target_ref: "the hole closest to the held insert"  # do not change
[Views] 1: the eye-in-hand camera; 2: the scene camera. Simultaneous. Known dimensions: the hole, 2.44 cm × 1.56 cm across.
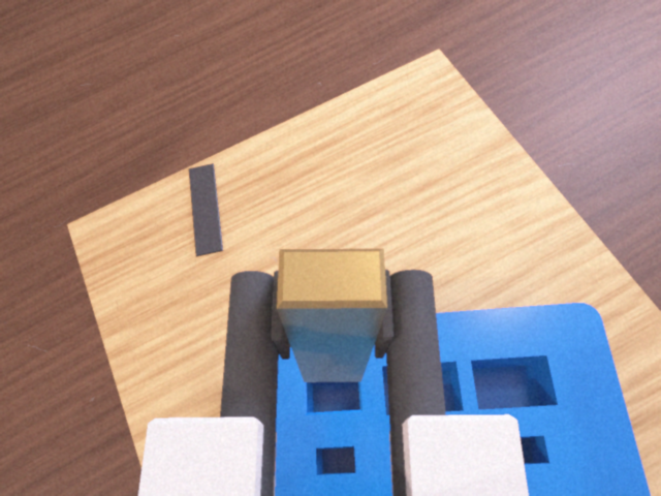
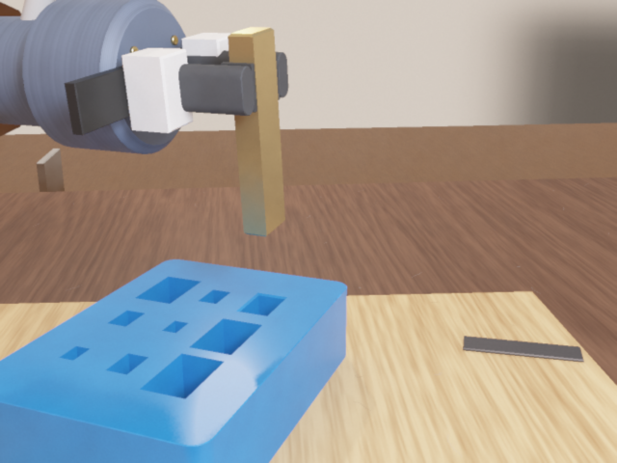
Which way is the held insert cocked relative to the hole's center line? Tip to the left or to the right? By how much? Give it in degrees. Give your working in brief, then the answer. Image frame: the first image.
Tip at (332, 365)
50 mm back along its center line: (332, 333)
If it were straight, that would be at (315, 333)
The difference has a component of 16.7 px to the right
At about 3.48 px/mm, that's 16.7 / 3.48 = 4.8 mm
Its back end leans asin(4.8 / 50) = 6° that way, so its tip points to the left
Answer: 6° left
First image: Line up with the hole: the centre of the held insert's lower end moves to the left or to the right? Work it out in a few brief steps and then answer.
Tip at (332, 365), hole at (332, 393)
Gap along the axis ≈ 43.7 mm
Pushed straight in, it lands at (341, 382)
Its miss has a component of 9.2 px to the right
Scale that way ≈ 2.16 px/mm
Offset = 9.2 / 2.16 = 4.3 mm
Answer: left
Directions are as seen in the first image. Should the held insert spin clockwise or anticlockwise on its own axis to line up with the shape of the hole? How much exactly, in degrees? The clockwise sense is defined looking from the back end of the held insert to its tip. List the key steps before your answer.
Across its tip, its midline runs from (307, 365) to (357, 365)
Matched to the hole, that would run from (307, 366) to (357, 364)
So it's rolled about 2° clockwise
Answer: 2° anticlockwise
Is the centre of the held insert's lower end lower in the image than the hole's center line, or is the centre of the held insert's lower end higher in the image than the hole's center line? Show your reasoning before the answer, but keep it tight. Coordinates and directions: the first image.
Tip at (332, 365), hole at (332, 393)
Gap along the axis ≈ 43.7 mm
Pushed straight in, it lands at (341, 382)
Its miss has a component of 10.6 px toward the top of the picture
Scale that way ≈ 2.23 px/mm
Offset = 10.6 / 2.23 = 4.8 mm
Answer: higher
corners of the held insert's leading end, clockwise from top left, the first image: (307, 352), (357, 351), (357, 378), (307, 379)
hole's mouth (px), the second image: (262, 304)
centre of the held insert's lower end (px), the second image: (265, 228)
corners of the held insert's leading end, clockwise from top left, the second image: (247, 234), (264, 220), (282, 222), (265, 236)
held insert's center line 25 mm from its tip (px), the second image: (261, 181)
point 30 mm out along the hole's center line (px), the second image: (261, 250)
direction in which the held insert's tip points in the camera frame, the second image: [0.04, 0.92, 0.39]
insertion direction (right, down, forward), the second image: [0.00, 0.95, 0.31]
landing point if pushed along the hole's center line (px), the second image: (266, 308)
